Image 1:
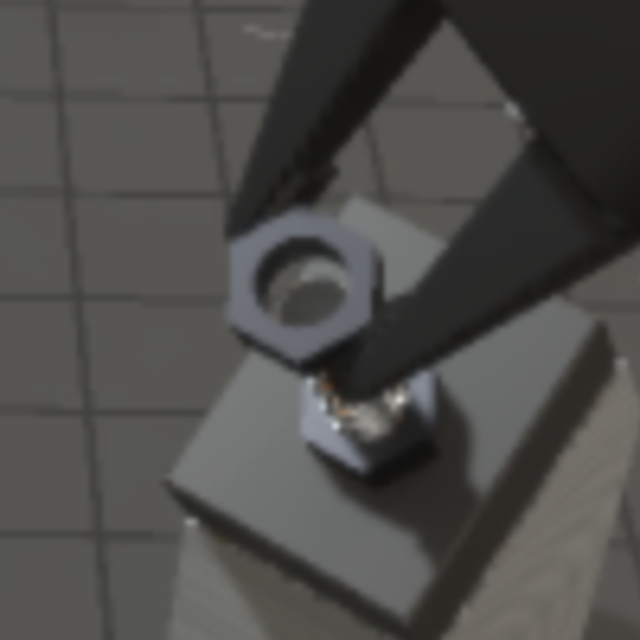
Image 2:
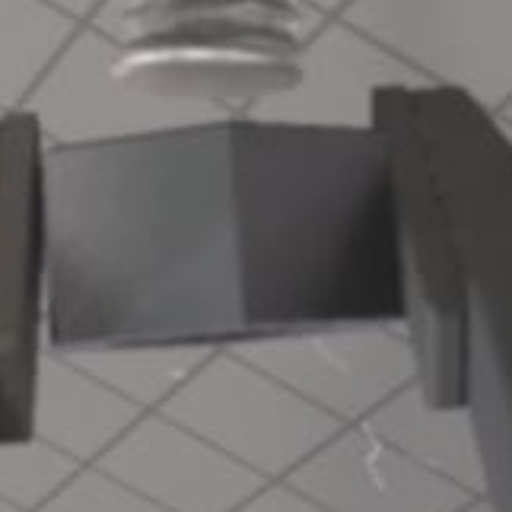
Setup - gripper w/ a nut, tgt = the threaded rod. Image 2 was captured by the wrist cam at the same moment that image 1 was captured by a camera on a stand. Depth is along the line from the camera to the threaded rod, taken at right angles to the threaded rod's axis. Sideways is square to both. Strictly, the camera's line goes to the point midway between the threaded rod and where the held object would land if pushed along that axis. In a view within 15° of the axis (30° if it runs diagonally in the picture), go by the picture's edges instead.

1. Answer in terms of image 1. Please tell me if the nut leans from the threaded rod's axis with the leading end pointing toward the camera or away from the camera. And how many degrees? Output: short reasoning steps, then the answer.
Leading end at (312, 303)
10 mm back along its center line: (301, 282)
If it were straight, that would be at (297, 277)
The difference has a component of 6.2 px toward the camera
At about 6.81 px/mm, that's 6.2 / 6.81 = 0.9 mm
Its back end leans asin(0.9 / 10) = 5° that way, so its leading end points away from the camera
Final answer: away, 5°
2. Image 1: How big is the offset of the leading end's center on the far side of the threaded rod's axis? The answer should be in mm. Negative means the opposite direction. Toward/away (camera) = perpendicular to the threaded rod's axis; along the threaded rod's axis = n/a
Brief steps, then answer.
Image 1: leading end at (312, 303), threaded rod at (317, 315)
Image 2: leading end at (207, 152), threaded rod at (208, 82)
Let g be the gap along the axis, d the offset away from image 1's camera, and s the offset to the right in image 1
s ≈ 0.3 mm
In image 1 it looks 1.7 mm out along the axis: 0.4 g + 0.92 d = 1.7
In image 2 it looks 4.1 mm out along the axis: 0.98 g - 0.01 d - 0.19 s = 4.1
Solving: g = 4.2 mm, d = 0.0 mm
Final answer: 0.0
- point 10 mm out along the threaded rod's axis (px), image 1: (302, 289)
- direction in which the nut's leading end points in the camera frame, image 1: [0.28, 0.28, 0.92]
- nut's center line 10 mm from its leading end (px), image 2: (220, 334)
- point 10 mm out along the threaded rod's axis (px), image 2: (205, 256)
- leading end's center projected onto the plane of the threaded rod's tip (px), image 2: (208, 81)
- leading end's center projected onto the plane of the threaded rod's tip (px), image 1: (318, 314)
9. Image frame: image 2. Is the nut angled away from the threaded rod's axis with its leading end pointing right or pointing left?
left
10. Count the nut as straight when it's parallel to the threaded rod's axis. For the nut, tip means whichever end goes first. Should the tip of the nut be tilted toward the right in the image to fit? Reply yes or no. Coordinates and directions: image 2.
yes
